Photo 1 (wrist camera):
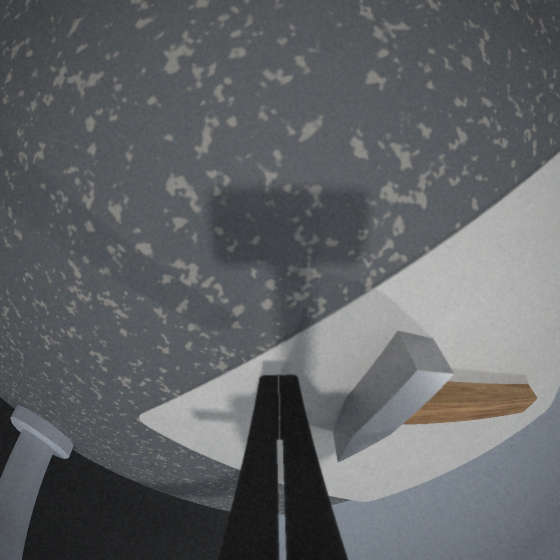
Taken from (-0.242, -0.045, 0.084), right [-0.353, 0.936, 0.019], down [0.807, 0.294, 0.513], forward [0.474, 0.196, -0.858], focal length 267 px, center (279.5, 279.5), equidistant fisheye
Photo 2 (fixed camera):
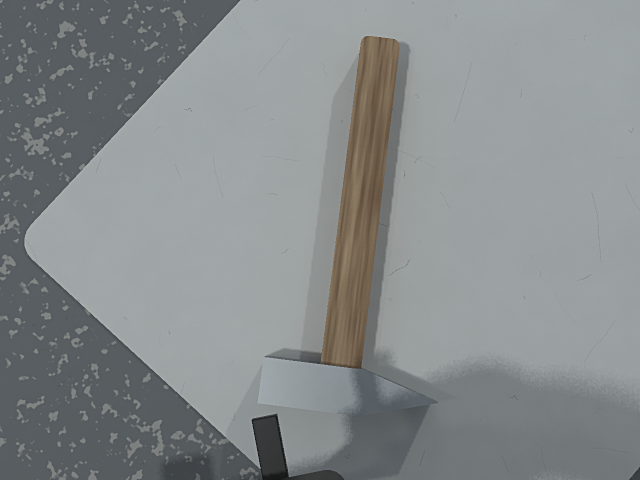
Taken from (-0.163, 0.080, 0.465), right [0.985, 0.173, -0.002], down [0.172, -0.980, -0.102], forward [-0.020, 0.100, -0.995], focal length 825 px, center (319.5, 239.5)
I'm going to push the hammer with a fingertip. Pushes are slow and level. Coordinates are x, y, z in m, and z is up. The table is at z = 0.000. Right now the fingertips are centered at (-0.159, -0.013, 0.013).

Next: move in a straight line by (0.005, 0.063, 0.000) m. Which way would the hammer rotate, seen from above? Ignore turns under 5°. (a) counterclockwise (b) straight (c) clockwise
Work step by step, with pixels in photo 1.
The push goes from (278, 377) to (389, 401).
In photo 1, it goes mostly right.
The center of mass is at (399, 402).
The push's line passes through the center of mass.
Pushing right, through the center of mass, slides it with almost no turn.
Answer: b
